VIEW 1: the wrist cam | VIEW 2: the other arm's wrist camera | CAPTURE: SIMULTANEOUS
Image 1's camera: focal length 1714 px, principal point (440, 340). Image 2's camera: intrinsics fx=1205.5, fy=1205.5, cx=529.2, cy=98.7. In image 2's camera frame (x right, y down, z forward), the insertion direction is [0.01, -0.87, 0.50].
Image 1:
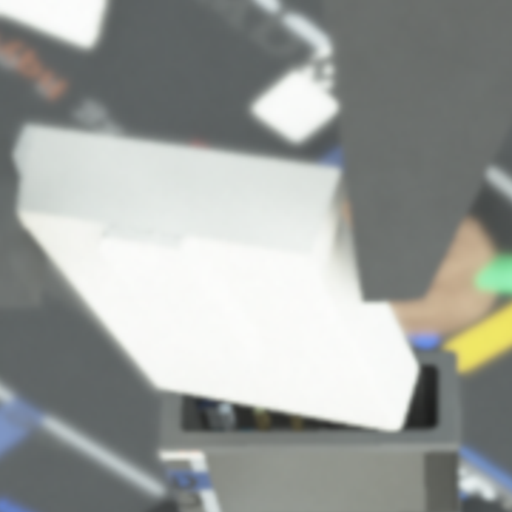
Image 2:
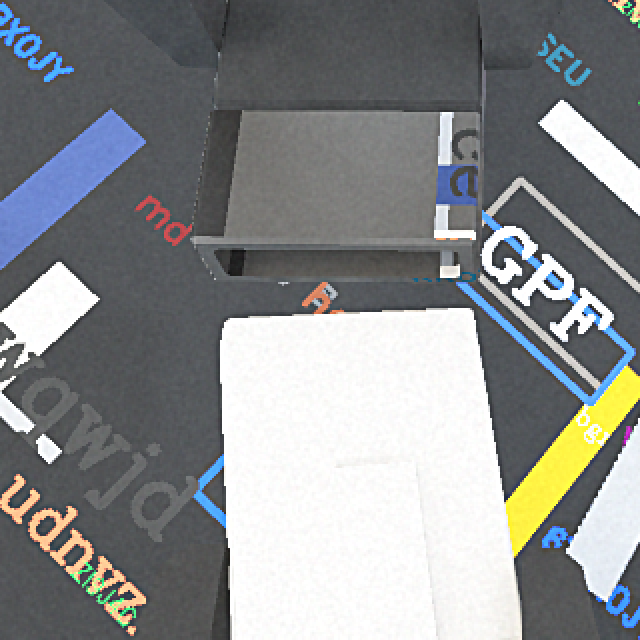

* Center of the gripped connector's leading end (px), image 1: (286, 376)
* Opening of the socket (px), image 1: (310, 397)
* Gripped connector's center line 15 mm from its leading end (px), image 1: (219, 274)
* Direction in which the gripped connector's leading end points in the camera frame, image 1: [0.19, 0.43, 0.88]
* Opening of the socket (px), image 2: (339, 263)
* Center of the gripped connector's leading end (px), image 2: (348, 325)
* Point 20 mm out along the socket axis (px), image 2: (314, 537)
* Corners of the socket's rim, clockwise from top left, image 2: (211, 249), (457, 250), (461, 277), (227, 276)
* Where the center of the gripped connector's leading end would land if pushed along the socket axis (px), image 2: (353, 258)
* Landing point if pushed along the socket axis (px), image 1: (292, 412)
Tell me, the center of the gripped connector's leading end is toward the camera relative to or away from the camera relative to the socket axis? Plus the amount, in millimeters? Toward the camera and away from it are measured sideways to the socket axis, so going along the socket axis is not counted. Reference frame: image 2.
Toward, 1.4 mm
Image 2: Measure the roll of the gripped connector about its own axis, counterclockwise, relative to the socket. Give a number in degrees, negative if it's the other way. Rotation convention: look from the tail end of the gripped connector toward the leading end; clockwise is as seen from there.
-16
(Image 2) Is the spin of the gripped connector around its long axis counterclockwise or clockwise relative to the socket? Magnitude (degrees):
Clockwise, 16°
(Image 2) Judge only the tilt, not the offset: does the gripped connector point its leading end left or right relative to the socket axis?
Left
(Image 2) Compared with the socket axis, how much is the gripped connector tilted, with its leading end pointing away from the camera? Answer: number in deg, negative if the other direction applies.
5
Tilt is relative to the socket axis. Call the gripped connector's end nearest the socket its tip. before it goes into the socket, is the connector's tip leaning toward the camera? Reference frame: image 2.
no
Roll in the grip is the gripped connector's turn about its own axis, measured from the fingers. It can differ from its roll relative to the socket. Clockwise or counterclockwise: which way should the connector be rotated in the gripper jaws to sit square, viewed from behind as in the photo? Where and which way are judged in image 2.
Counterclockwise
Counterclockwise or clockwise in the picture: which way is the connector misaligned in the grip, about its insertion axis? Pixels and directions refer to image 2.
clockwise
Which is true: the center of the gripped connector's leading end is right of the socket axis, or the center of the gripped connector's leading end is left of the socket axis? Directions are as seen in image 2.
Right
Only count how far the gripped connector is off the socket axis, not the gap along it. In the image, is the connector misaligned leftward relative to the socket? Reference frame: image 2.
No
